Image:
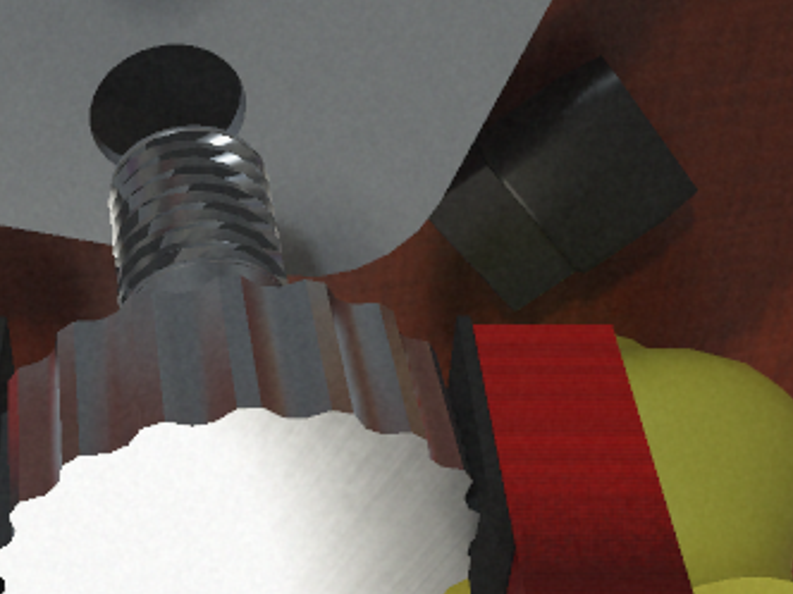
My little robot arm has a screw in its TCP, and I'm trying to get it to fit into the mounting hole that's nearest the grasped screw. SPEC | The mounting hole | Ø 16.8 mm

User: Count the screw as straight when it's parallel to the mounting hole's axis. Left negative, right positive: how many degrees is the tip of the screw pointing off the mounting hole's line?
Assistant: 6°
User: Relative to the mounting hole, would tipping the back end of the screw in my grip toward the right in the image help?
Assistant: Yes
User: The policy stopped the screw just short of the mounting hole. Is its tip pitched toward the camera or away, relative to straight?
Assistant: Its tip is pitched toward the camera.
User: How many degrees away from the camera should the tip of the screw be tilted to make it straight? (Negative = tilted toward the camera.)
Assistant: 4°
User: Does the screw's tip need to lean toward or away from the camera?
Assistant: It needs to lean away from the camera.
